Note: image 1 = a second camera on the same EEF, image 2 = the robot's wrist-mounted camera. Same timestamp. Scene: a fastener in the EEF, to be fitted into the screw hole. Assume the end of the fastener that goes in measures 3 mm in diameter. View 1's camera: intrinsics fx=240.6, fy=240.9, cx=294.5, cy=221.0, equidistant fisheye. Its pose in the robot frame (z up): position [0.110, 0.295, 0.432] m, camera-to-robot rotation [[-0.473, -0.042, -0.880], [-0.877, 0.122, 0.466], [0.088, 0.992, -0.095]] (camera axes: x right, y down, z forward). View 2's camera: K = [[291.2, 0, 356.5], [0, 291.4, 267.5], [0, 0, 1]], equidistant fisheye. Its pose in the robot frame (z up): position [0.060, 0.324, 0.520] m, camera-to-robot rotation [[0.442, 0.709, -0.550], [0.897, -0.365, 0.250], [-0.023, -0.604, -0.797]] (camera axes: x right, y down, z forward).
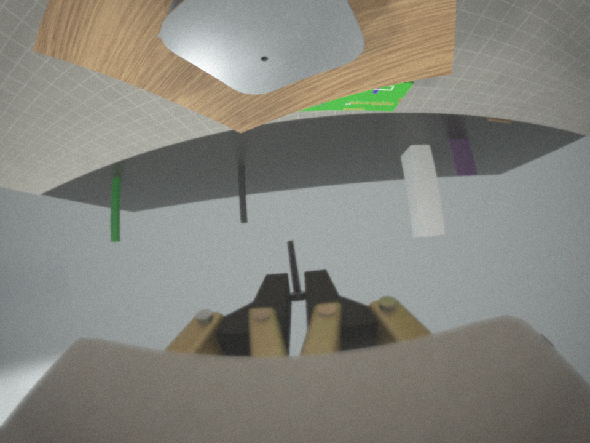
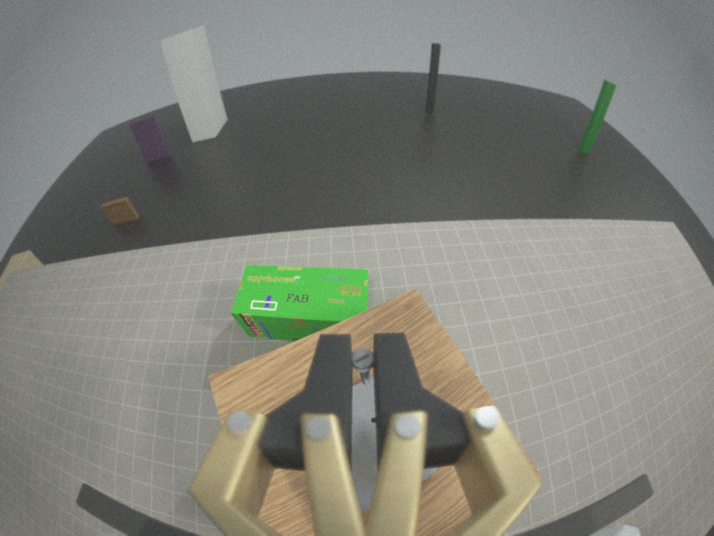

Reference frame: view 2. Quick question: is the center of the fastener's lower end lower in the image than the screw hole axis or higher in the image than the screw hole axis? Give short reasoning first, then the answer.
Tip at [366, 380], screw hole at [373, 420]
Gap along the axis ≈ 76.1 mm
Pushed straight in, it lands at [365, 415]
Its miss has a component of 5.0 px up in the image
Scale that way ≈ 1.73 px/mm
Offset = 5.0 / 1.73 = 2.9 mm
Answer: higher
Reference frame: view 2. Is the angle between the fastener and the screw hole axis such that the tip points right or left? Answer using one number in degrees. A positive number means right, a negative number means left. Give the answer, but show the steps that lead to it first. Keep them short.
Tip at [366, 380]
20 mm back along its center line: [362, 359]
If it were straight, that would be at [366, 360]
The difference has a component of 4.3 px left
At about 4.06 px/mm, that's 4.3 / 4.06 = 1.1 mm
Its tail end leans asin(1.1 / 20) = 3° that way, so its tip points right
Answer: 3
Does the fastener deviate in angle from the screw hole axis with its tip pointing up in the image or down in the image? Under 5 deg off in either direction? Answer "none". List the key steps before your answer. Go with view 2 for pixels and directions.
Tip at [366, 380]
20 mm back along its center line: [362, 359]
If it were straight, that would be at [366, 360]
The difference has a component of 1.0 px up in the image
At about 3.77 px/mm, that's 1.0 / 3.77 = 0.3 mm
Its tail end leans asin(0.3 / 20) = 1° that way, so its tip points down in the image
Answer: none
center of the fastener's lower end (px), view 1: [289, 240]
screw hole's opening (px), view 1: [264, 58]
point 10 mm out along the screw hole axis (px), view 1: [265, 75]
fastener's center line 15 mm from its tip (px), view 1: [296, 283]
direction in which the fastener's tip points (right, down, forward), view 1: [-0.14, -0.99, 0.08]
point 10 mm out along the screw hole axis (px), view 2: [374, 417]
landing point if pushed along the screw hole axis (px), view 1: [275, 61]
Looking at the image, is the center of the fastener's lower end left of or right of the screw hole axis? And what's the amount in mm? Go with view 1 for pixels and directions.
4.7 mm right
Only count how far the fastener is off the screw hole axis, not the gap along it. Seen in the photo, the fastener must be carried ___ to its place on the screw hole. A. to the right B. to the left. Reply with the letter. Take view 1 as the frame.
B
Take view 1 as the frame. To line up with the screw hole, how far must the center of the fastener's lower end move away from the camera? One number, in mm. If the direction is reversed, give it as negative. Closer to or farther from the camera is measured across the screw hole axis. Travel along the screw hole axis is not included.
-2.5
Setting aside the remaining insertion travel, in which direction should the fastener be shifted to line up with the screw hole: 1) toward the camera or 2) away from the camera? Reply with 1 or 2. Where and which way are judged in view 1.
1
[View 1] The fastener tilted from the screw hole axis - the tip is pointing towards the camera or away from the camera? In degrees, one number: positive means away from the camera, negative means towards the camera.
-1
